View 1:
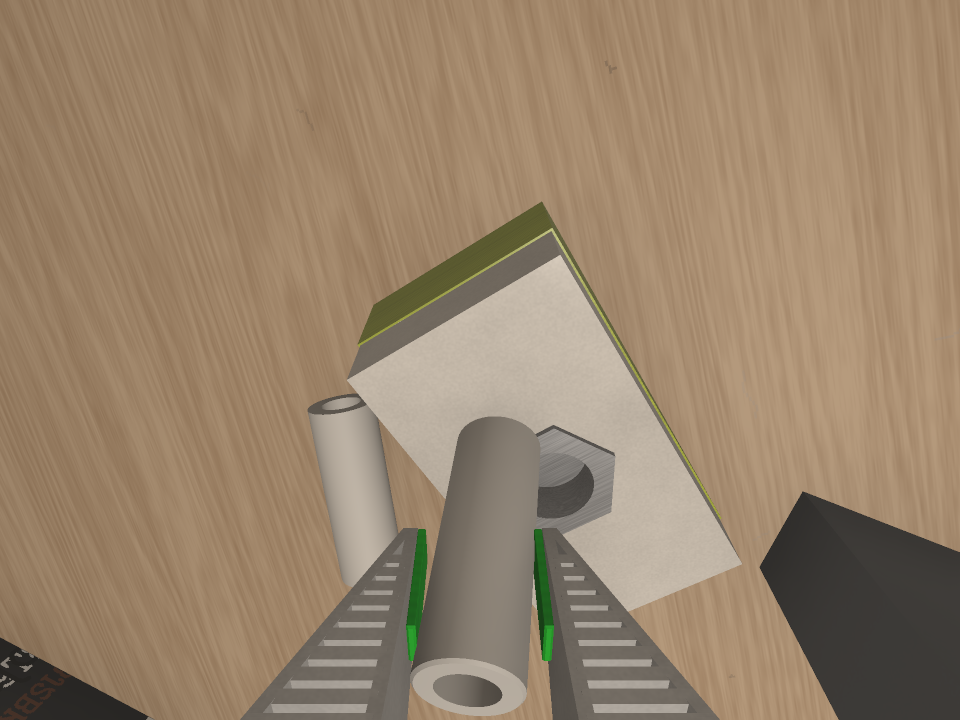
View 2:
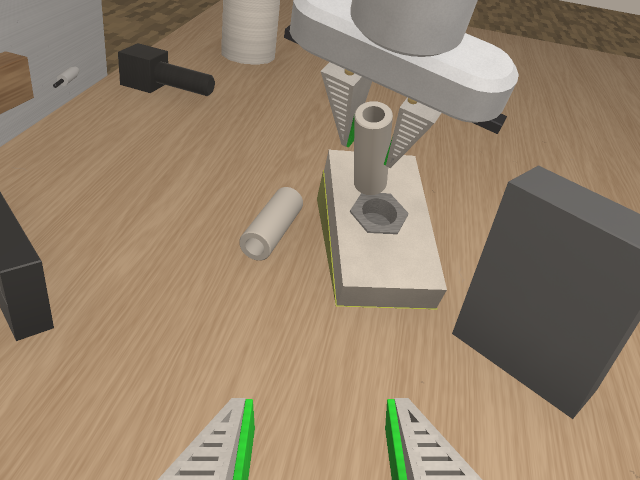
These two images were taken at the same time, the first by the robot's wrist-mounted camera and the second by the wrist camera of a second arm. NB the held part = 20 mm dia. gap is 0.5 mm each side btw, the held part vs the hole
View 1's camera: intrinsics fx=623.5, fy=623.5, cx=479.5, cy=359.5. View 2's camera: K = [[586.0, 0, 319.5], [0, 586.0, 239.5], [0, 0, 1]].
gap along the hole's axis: 3.8 mm
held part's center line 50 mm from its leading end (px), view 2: (373, 123)
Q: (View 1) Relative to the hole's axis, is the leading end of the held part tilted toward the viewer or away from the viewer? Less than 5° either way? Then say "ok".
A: toward
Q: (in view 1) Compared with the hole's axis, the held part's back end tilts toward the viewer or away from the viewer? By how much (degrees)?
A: away, 10°
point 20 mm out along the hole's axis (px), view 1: (562, 542)
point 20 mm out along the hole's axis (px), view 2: (387, 188)
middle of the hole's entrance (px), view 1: (553, 486)
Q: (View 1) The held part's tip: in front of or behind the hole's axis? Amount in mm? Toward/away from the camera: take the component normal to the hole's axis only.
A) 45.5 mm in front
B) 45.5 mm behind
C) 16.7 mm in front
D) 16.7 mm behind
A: C
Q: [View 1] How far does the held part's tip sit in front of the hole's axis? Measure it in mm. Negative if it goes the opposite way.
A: 16.7
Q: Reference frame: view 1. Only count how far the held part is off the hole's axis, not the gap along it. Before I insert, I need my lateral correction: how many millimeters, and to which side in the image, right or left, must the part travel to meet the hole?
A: 12.3 mm, right
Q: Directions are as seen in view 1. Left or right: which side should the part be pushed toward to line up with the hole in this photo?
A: right
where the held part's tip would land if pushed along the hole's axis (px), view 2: (369, 186)
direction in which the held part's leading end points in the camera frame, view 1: [0.12, -0.62, 0.78]
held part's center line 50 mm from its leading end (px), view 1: (472, 650)
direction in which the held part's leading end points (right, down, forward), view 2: [0.04, 0.54, 0.84]
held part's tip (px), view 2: (370, 181)
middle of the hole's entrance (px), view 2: (379, 211)
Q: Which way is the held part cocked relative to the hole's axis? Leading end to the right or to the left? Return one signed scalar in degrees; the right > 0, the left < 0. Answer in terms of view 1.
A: 8
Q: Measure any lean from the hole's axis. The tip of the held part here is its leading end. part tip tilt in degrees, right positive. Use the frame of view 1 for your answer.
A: 8
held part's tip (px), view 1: (498, 446)
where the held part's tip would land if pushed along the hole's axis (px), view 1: (498, 437)
